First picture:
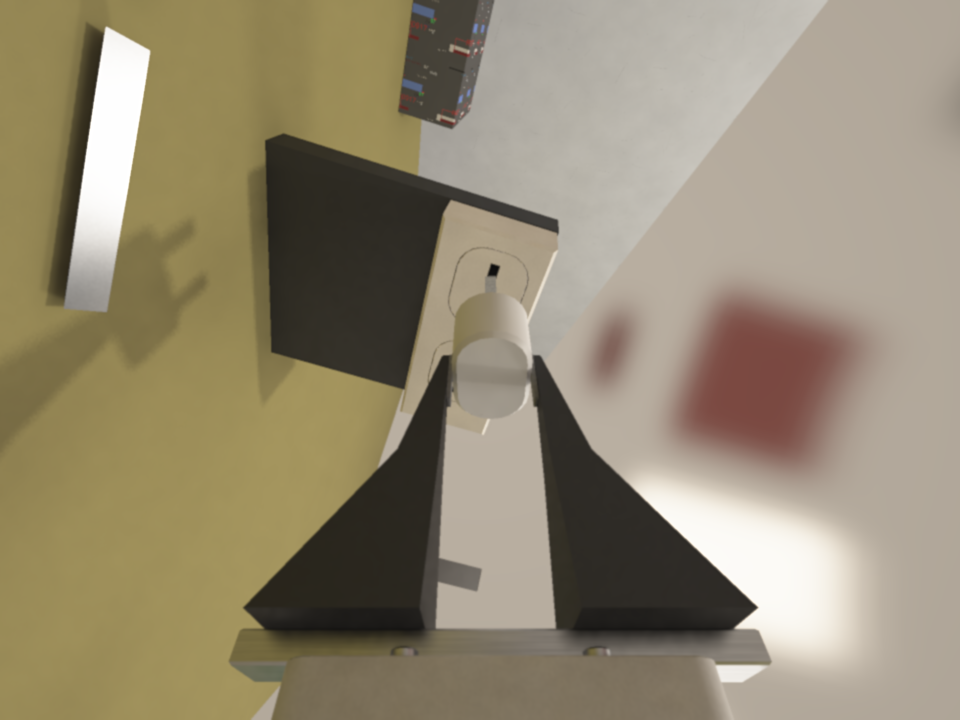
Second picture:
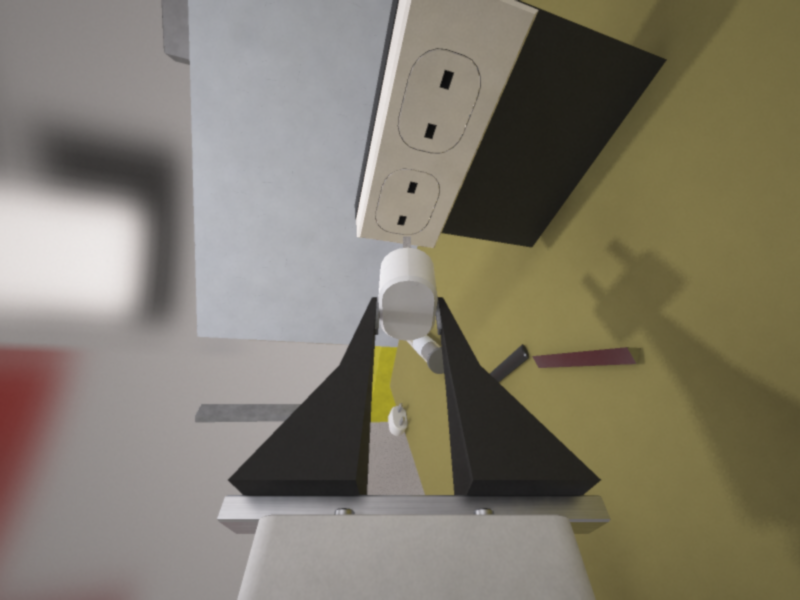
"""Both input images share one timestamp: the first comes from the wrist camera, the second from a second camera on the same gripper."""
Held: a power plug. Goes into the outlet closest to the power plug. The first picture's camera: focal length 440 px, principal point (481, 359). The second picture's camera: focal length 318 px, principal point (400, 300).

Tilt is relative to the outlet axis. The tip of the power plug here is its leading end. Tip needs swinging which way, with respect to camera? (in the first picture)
Away from the camera.
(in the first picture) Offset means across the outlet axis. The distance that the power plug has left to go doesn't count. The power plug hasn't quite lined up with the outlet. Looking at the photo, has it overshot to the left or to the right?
It has overshot to the right.
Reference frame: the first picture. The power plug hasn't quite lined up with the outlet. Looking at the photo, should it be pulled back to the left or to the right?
It should be pulled back to the left.
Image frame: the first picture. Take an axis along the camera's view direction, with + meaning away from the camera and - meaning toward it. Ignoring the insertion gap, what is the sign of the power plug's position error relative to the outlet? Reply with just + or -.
-
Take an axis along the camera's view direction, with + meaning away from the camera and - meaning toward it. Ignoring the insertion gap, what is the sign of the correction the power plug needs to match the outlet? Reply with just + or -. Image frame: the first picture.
+
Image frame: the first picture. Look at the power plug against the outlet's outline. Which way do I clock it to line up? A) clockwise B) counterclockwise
A
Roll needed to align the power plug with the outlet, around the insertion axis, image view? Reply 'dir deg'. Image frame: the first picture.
cw 15
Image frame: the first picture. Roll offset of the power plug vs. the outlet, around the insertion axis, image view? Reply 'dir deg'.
ccw 15
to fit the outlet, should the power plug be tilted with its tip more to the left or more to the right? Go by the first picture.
right
